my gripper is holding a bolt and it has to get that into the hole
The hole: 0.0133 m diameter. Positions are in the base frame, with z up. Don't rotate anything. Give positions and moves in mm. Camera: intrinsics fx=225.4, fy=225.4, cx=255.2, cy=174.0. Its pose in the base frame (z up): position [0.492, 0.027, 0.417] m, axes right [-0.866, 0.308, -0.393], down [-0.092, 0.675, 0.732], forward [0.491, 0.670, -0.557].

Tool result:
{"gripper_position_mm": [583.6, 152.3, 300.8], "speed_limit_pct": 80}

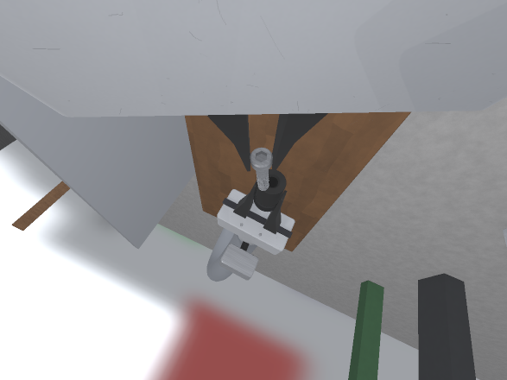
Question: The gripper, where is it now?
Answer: [583.6, 152.3, 300.8]
